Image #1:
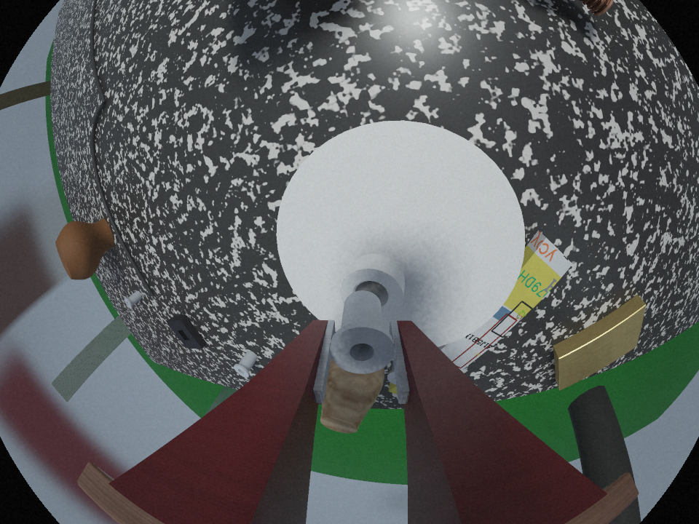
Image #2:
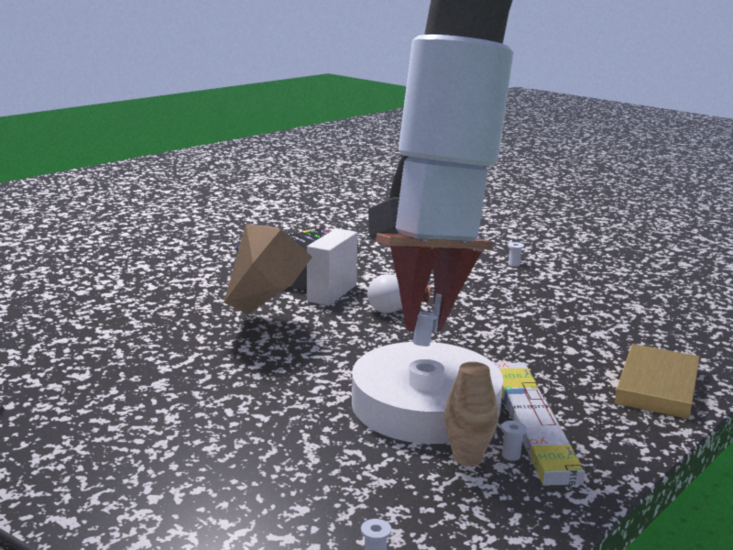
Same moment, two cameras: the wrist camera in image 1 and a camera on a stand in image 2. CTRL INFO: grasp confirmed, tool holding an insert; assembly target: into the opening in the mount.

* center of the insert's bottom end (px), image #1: (362, 306)
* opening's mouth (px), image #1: (371, 296)
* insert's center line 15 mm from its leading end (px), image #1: (362, 336)
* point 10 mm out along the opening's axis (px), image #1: (366, 313)
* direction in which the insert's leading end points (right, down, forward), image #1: [0.05, -0.37, 0.93]
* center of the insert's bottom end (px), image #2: (421, 344)
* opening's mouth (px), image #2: (426, 367)
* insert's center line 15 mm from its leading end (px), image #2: (424, 322)
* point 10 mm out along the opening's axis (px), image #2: (427, 353)
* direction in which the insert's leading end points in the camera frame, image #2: [-0.12, 0.98, 0.16]
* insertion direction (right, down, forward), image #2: [-0.02, 0.93, 0.36]
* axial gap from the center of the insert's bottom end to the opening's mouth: 14.7 mm
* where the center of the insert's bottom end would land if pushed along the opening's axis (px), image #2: (420, 363)
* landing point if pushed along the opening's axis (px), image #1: (370, 281)
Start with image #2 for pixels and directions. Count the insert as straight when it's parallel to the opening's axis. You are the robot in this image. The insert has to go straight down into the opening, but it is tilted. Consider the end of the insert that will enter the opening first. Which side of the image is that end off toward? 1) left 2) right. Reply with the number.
1
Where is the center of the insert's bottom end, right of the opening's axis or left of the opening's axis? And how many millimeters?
4.3 mm left
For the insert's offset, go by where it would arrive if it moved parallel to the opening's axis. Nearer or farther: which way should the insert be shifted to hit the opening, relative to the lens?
Nearer
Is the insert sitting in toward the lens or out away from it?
out
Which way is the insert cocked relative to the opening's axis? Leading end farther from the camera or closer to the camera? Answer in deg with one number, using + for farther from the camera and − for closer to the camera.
-12
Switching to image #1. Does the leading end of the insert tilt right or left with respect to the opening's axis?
left
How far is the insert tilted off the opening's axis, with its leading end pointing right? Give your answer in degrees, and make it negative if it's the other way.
-9
